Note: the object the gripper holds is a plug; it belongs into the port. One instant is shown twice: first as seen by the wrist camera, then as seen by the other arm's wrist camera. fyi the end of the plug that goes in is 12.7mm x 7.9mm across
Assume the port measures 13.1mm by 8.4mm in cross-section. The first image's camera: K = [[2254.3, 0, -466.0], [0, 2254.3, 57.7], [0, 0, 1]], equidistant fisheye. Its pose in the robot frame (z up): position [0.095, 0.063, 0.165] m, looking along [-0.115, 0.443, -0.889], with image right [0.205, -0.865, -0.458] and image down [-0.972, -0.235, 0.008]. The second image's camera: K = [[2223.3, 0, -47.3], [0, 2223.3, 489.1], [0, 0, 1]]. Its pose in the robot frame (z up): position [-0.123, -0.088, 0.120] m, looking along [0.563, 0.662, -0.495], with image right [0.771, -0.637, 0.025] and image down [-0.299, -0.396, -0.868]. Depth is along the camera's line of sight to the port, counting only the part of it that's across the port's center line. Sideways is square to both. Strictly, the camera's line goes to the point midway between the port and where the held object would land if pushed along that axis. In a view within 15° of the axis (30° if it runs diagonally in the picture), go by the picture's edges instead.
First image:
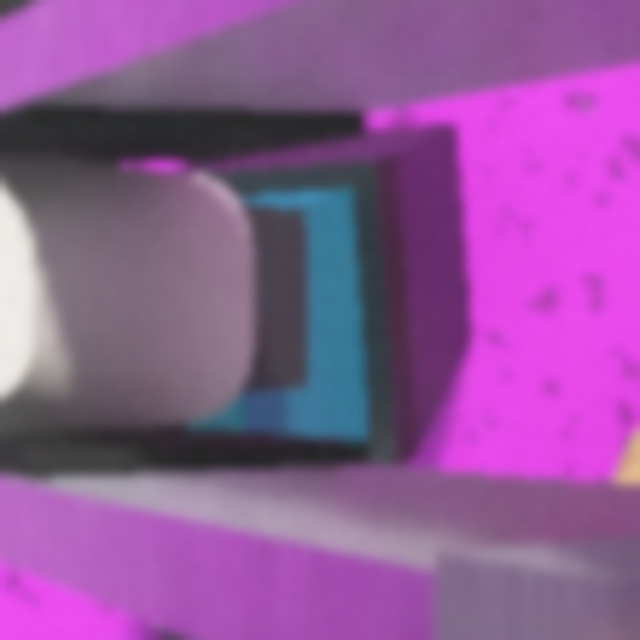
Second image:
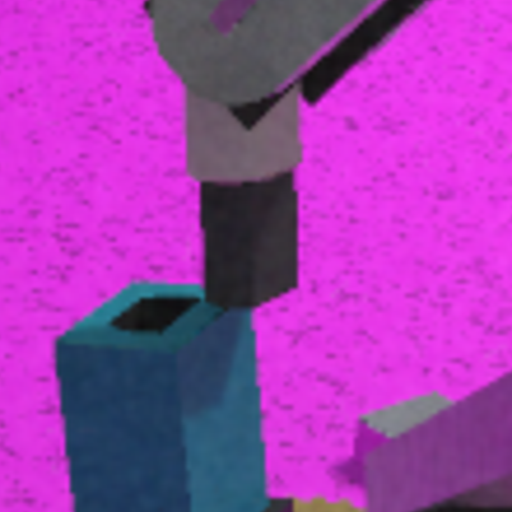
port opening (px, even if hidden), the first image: [131, 376]
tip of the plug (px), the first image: [257, 299]
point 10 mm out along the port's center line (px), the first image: [77, 397]
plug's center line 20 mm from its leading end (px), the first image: [150, 297]
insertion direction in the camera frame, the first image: [0.61, -0.03, 0.79]
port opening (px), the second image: [153, 313]
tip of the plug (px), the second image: [248, 297]
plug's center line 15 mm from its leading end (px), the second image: [244, 179]
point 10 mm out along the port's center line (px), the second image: [145, 238]
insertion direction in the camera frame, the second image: [0.13, 0.90, 0.41]
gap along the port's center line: 1 mm
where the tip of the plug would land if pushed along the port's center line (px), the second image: [249, 303]
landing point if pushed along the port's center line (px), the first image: [261, 297]
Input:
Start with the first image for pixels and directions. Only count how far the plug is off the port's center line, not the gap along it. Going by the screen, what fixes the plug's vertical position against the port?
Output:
Bring it lower
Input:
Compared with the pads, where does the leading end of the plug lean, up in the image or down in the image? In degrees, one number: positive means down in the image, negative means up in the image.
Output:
0
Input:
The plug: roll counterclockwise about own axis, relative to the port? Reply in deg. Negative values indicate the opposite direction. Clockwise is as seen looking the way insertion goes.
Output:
-1
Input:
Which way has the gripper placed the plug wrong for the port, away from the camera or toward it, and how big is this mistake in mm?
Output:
Toward the camera, 12 mm.
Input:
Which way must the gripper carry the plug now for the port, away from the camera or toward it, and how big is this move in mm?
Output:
Away from the camera, 12 mm.
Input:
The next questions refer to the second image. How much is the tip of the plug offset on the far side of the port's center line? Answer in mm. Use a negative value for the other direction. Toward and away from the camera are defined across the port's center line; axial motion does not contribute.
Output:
0
